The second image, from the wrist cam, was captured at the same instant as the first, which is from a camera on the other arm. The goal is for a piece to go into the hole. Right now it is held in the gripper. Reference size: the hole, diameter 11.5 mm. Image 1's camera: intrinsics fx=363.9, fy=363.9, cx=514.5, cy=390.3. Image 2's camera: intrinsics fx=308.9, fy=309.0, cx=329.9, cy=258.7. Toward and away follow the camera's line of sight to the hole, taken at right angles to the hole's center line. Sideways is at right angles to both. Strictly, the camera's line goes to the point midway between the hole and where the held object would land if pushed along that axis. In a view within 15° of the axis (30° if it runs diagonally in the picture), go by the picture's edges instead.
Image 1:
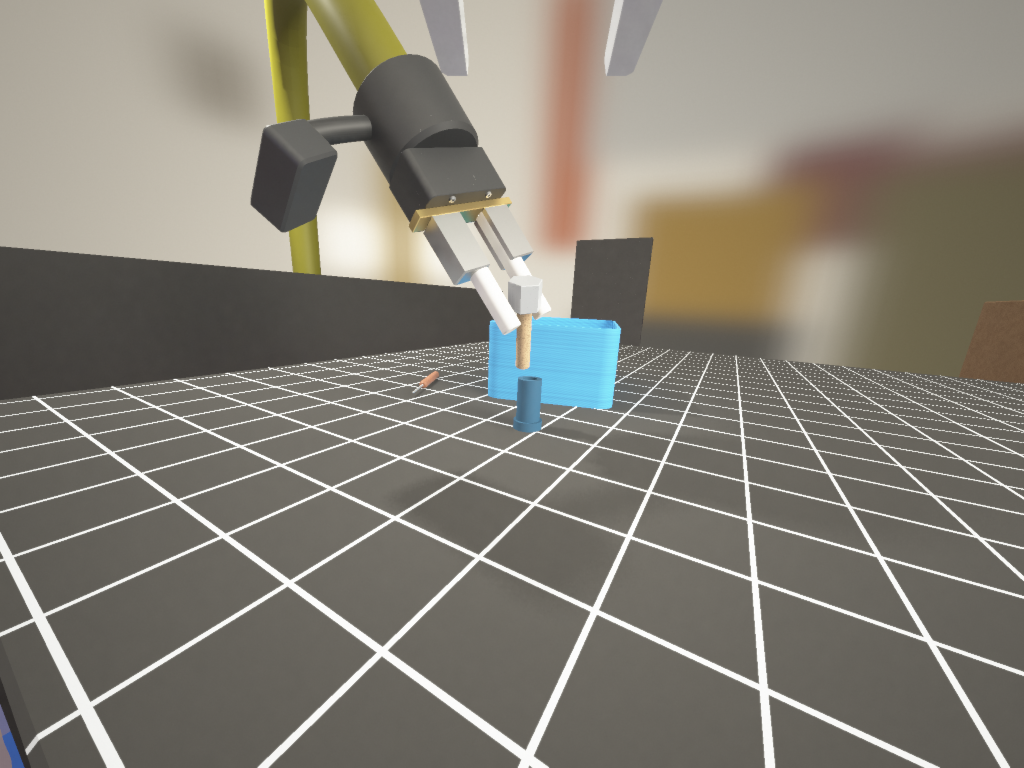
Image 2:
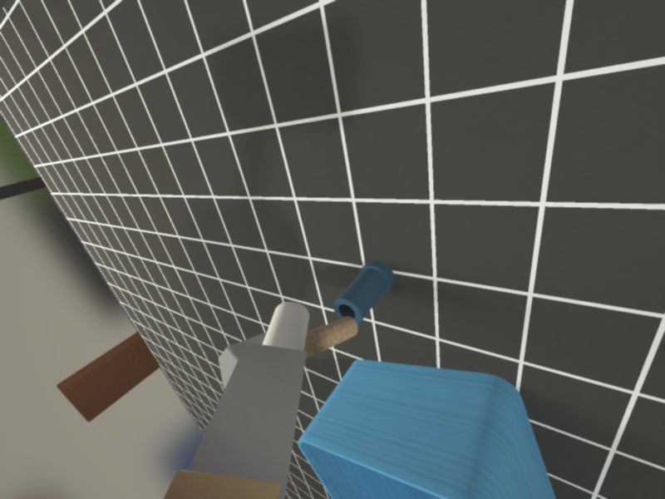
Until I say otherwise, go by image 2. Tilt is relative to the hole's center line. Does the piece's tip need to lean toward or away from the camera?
It needs to lean toward the camera.
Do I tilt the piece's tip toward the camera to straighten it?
Yes.
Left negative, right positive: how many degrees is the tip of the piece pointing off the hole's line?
20°
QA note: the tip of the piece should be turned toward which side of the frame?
Left
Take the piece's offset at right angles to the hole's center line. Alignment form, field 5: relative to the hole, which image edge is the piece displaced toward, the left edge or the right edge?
Right edge
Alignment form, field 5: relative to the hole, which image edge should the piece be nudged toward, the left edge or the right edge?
Left edge
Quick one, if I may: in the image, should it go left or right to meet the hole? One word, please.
left
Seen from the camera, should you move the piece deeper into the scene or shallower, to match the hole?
Deeper
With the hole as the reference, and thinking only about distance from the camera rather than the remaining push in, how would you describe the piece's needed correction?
Further from the camera
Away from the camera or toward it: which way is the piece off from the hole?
toward
